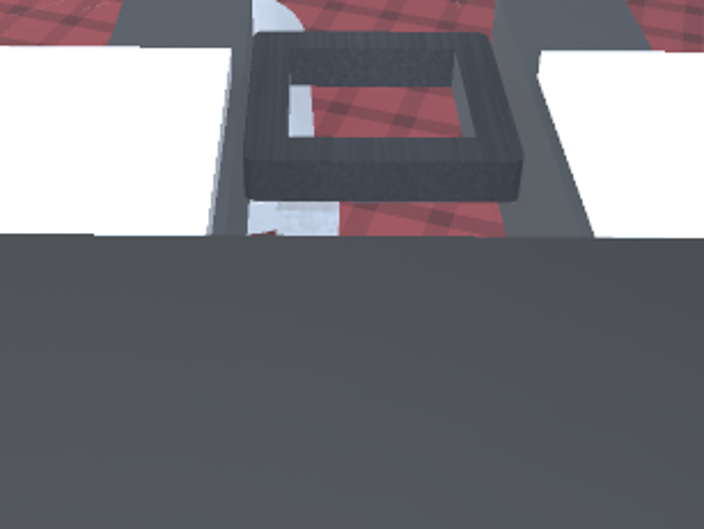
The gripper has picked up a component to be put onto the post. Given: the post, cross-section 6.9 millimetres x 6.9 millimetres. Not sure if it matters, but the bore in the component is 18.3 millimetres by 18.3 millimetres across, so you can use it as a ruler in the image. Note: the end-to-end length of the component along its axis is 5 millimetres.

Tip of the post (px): [308, 191]
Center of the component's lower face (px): [375, 129]
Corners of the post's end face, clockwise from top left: [279, 172], [339, 173], [339, 212], [276, 210]
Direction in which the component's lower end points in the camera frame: [-0.01, 0.86, 0.51]
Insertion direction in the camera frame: [-0.02, 0.83, 0.55]
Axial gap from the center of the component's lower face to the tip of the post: 10.0 mm
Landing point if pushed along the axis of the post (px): [370, 203]
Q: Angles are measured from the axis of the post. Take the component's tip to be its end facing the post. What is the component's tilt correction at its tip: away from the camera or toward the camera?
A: The tip needs 3° away from the camera.
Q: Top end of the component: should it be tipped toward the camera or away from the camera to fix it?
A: toward
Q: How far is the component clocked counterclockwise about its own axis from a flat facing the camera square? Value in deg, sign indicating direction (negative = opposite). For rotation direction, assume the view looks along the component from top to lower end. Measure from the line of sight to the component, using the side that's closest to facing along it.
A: 4
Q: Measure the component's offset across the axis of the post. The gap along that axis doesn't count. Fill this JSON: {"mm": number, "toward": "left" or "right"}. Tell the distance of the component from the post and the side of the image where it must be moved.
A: {"mm": 7.0, "toward": "left"}
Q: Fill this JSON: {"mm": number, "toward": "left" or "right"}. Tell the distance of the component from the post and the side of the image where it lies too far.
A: {"mm": 7.0, "toward": "right"}
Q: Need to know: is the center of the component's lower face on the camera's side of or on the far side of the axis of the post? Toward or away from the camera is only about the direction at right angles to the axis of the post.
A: Camera's side
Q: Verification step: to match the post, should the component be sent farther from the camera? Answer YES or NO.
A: YES
